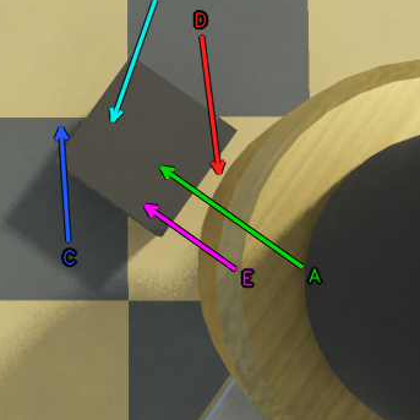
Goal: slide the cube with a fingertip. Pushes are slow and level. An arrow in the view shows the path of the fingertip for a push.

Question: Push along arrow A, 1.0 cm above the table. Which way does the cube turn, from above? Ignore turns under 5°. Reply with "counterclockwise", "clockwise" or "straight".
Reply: straight
